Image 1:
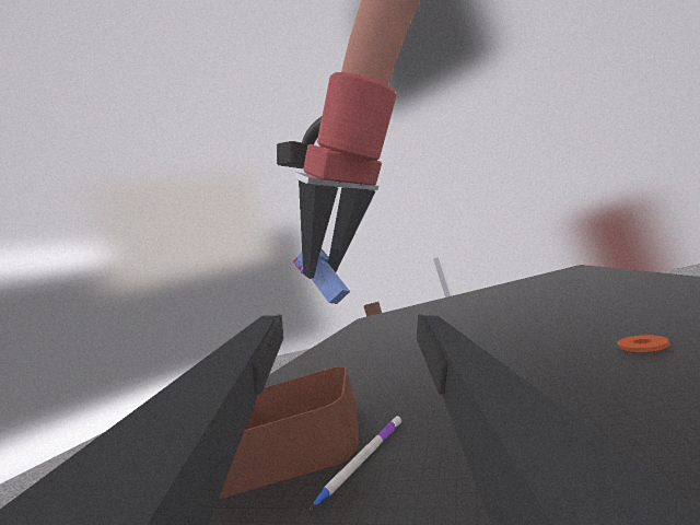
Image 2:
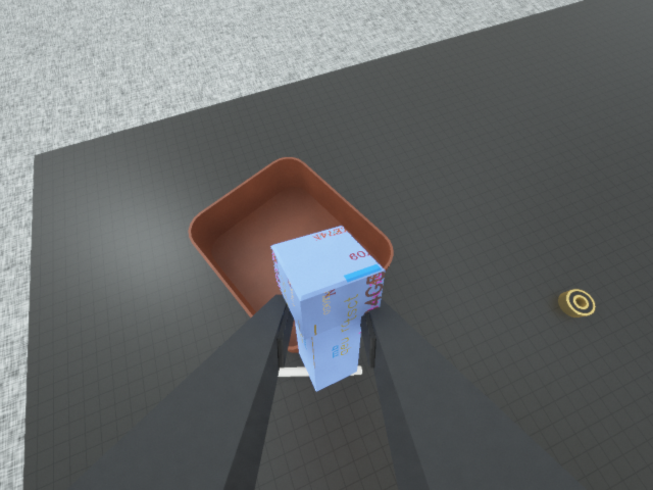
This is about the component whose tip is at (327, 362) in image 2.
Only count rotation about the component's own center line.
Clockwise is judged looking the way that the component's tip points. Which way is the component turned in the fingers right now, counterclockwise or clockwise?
counterclockwise
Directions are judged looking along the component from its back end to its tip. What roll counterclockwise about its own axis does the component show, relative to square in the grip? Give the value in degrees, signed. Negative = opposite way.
26
